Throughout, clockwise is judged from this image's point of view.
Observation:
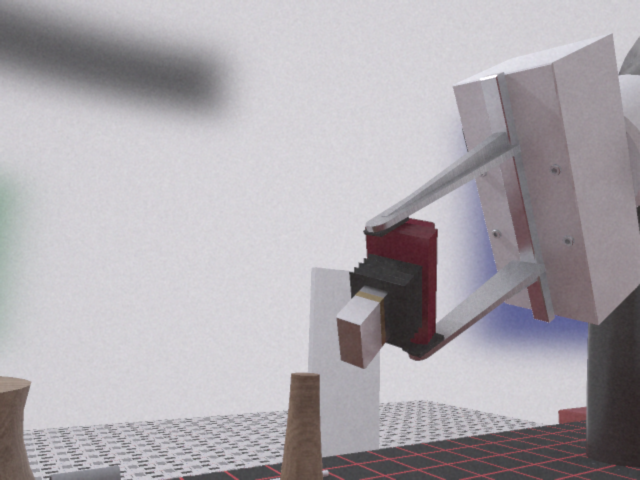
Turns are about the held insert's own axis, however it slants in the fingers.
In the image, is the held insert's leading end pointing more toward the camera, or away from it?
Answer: Toward

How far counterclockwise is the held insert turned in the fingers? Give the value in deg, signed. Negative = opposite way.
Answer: -16
